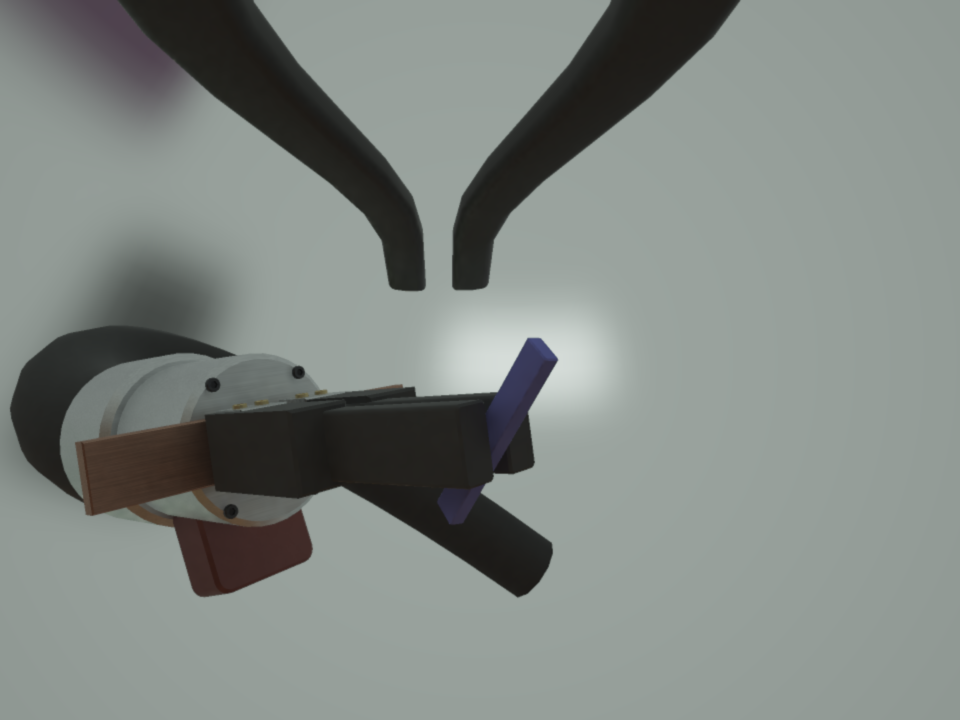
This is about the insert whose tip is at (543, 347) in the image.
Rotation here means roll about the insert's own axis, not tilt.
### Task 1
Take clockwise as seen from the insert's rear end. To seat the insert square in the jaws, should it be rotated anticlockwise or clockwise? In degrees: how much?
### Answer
clockwise, 12°
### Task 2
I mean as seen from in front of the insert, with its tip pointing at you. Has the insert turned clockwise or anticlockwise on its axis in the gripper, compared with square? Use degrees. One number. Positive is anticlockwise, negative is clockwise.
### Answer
-12
